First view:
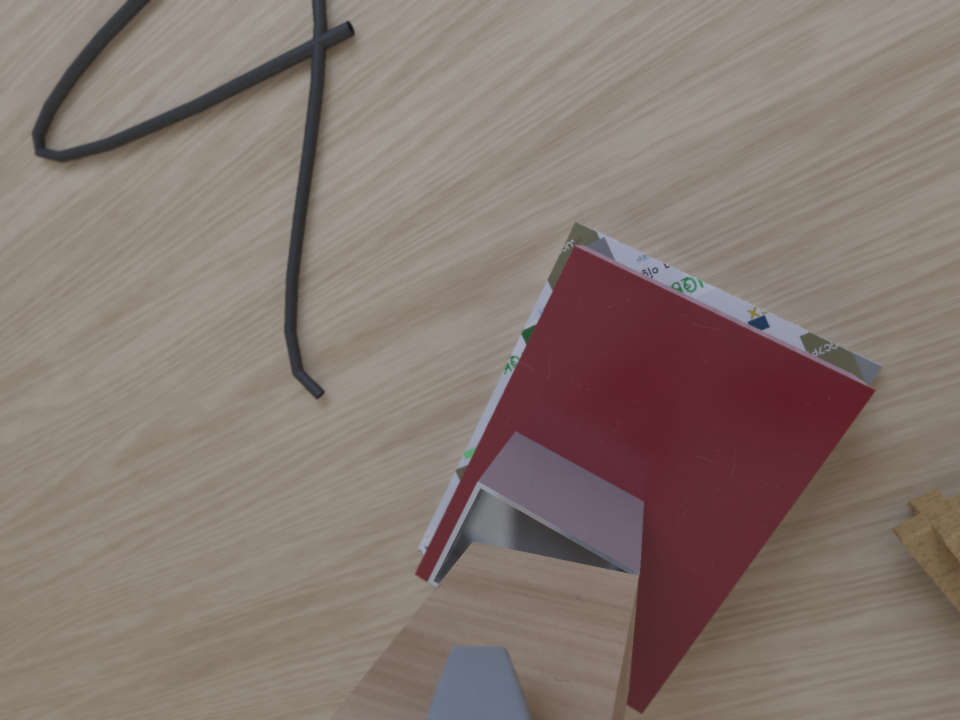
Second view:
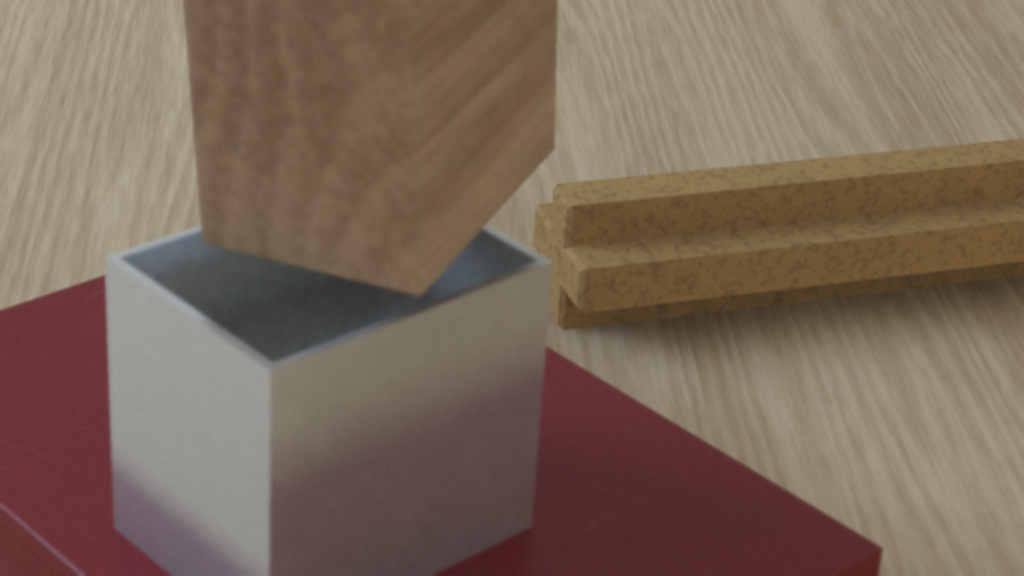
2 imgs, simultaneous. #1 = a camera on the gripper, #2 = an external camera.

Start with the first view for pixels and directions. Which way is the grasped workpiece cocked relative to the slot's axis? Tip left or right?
Right
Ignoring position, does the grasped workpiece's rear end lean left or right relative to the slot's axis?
Left
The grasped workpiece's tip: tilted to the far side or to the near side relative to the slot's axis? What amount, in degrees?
1° to the far side
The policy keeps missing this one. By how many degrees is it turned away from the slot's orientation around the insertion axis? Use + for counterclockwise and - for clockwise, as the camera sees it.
24°
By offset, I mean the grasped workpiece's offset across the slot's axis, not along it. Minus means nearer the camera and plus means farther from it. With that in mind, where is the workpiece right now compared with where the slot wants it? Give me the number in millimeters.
+1.9 mm
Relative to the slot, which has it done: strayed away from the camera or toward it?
away
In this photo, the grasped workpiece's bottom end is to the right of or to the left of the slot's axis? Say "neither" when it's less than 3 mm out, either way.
Right
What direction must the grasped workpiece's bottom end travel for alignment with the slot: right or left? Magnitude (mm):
7.4 mm left
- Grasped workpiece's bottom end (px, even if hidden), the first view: [549, 612]
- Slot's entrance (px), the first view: [527, 578]
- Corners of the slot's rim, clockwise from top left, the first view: [480, 488], [632, 575], [573, 666], [433, 581]
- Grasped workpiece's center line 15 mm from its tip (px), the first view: [532, 652]
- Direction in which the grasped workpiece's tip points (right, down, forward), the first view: [0.35, -0.17, 0.92]
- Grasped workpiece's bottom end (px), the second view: [385, 196]
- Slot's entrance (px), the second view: [331, 258]
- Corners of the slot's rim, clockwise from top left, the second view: [119, 257], [380, 171], [538, 260], [273, 362]
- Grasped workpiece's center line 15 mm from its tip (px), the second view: [382, 84]
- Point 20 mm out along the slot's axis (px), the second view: [334, 106]
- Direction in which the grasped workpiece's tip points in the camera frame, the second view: [-0.01, 0.85, 0.53]
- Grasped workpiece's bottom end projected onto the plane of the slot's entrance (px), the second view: [383, 243]
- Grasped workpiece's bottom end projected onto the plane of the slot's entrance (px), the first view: [553, 596]
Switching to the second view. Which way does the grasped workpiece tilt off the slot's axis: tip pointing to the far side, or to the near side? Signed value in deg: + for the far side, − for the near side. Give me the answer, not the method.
+2
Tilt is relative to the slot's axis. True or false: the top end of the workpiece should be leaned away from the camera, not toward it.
True
